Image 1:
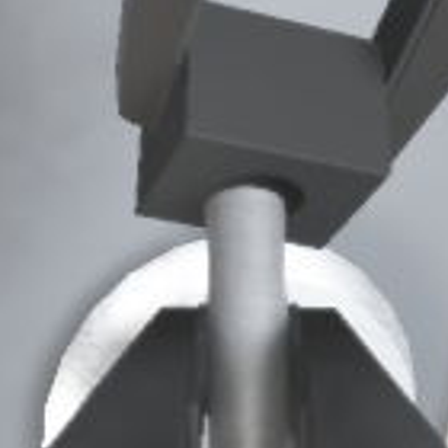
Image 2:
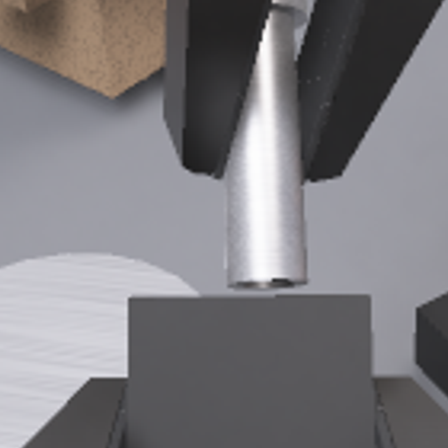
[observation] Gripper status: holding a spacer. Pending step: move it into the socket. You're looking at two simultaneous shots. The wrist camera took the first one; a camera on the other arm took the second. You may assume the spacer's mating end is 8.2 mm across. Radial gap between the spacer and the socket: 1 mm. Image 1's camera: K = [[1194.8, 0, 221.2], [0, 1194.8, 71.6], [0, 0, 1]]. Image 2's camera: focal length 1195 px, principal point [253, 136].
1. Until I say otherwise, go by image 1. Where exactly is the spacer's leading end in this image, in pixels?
[245, 205]

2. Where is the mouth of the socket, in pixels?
[258, 198]

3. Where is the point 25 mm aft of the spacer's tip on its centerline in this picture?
[249, 441]

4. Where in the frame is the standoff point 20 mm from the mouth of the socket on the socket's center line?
[258, 375]

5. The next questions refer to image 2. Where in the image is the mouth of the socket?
[249, 303]

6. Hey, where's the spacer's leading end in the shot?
[267, 284]

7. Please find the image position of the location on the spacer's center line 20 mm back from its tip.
[259, 94]

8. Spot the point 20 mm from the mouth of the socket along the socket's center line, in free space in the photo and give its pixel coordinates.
[248, 111]

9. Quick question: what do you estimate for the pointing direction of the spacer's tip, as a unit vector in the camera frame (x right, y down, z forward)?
[0.04, 0.97, -0.25]

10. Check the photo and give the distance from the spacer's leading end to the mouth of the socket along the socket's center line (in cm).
0.18 cm

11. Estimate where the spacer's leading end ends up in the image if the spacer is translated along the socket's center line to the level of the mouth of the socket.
[267, 302]

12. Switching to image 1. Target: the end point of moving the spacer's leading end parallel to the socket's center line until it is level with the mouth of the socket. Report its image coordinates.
[245, 191]

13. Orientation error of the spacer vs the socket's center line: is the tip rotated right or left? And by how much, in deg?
left, 1°

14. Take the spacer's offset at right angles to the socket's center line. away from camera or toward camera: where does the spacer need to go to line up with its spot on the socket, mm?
away from camera, 1.5 mm

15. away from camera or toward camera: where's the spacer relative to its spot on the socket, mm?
toward camera, 1.5 mm

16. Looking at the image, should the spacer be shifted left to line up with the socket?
No

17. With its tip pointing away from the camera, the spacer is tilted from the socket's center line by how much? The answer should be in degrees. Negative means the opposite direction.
-2

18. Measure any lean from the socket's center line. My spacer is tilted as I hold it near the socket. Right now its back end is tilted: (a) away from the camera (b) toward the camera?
a
